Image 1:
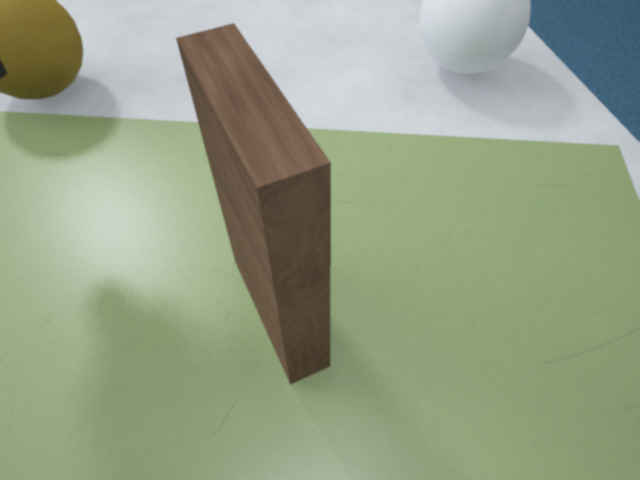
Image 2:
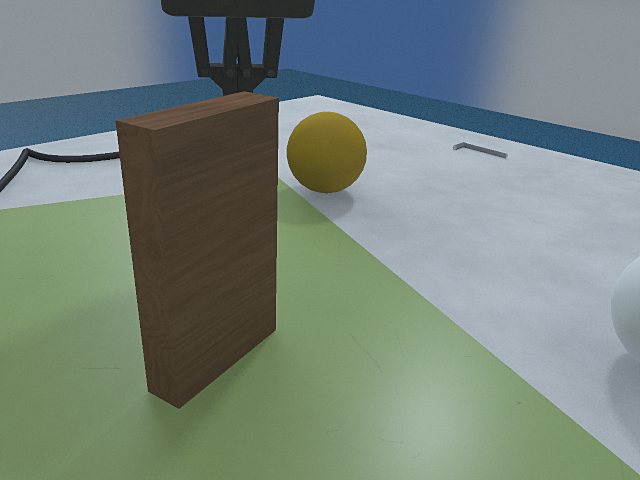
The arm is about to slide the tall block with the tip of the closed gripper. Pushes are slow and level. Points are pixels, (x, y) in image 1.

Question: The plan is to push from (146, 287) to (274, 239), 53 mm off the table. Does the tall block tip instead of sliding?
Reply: Yes
